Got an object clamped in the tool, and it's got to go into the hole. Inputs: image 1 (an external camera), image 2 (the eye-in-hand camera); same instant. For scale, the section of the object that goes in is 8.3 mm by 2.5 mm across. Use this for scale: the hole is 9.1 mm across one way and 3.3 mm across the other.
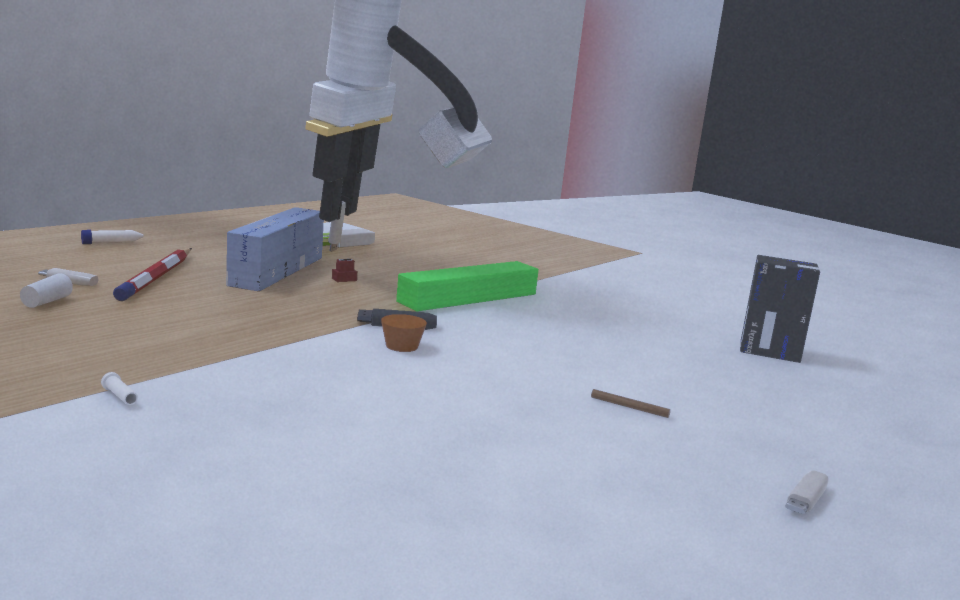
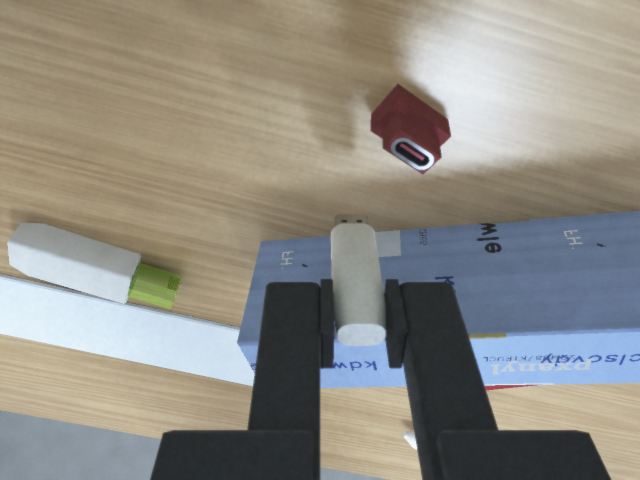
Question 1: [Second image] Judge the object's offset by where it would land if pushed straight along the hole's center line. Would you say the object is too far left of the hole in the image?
Yes
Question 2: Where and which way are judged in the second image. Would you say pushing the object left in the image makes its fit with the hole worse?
Yes
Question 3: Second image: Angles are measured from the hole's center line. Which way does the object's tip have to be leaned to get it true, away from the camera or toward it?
Toward
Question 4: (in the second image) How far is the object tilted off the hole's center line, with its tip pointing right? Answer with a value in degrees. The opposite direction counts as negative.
-6
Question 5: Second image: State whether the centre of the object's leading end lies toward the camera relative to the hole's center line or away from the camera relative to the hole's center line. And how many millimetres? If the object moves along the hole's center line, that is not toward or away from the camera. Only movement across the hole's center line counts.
17.8 mm away
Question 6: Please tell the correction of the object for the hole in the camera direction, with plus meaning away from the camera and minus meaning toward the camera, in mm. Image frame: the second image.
-17.8 mm
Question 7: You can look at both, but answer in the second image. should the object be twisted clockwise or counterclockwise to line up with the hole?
clockwise
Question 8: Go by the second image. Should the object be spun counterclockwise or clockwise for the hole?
Clockwise
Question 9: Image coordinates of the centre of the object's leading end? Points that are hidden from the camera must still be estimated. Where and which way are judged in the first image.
(333, 250)
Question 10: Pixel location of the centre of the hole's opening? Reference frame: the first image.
(345, 259)
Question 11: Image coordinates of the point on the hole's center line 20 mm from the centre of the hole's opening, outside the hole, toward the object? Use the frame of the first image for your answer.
(347, 233)
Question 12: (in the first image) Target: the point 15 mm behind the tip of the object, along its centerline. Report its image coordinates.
(335, 231)
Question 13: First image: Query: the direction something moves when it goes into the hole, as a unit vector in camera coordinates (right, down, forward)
[-0.10, 0.96, 0.28]
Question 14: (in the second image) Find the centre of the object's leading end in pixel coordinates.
(351, 217)
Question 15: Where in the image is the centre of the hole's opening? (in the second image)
(412, 154)
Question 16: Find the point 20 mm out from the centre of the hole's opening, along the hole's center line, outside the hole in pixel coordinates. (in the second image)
(417, 215)
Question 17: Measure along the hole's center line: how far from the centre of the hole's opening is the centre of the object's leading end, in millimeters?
1.5 mm
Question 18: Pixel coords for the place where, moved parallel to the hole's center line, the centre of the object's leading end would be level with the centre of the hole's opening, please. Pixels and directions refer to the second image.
(351, 213)
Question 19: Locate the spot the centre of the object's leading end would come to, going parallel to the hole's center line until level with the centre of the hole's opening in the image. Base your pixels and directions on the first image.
(333, 252)
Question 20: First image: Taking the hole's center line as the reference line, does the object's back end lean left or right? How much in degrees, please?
4° right
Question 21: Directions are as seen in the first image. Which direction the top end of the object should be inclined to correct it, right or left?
It should be inclined to the left.
